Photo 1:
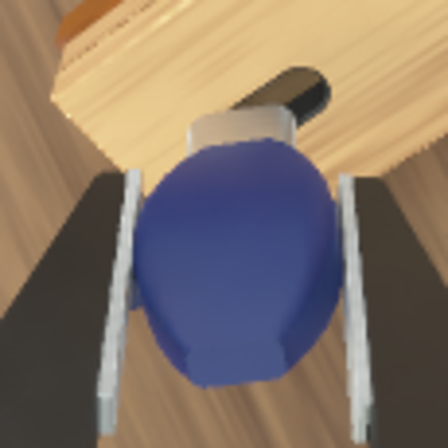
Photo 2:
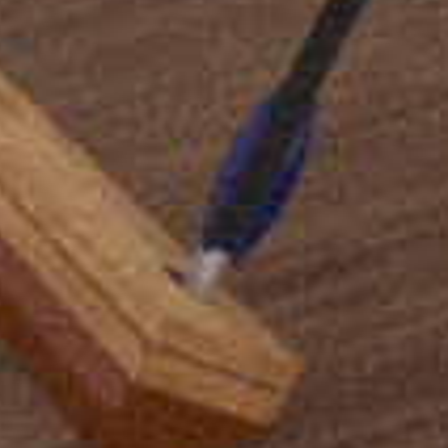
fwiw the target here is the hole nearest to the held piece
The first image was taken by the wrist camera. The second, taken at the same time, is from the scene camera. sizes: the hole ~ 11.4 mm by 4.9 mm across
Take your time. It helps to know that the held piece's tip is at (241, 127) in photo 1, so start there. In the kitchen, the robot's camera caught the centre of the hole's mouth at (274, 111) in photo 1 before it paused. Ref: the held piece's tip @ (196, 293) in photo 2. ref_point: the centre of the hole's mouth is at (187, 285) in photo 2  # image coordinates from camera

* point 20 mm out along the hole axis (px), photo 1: (269, 232)
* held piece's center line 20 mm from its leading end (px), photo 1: (239, 245)
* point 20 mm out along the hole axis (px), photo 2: (248, 173)
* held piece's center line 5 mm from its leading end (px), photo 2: (211, 264)
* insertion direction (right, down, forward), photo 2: [-0.47, 0.88, 0.03]
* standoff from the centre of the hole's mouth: 0.3 mm
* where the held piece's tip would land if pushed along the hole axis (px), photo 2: (195, 295)
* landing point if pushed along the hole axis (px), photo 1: (241, 125)
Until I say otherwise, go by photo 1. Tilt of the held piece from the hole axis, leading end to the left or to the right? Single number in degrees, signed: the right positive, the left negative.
-2
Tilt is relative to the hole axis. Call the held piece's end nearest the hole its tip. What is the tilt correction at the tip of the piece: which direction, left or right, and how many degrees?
Right, 2°
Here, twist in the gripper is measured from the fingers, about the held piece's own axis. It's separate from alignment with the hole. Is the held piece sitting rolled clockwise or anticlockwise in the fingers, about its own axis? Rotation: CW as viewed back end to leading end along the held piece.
anticlockwise
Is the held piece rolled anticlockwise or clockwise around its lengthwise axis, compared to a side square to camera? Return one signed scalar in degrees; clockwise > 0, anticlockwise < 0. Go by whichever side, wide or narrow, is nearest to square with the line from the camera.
-11
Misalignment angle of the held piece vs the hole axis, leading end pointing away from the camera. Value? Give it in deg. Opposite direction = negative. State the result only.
+1
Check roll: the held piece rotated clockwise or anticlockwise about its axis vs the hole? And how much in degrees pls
clockwise, 29 deg
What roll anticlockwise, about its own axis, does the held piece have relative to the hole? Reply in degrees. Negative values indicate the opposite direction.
-29
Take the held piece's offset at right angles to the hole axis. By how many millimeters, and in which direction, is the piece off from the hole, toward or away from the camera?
1.8 mm away from the camera
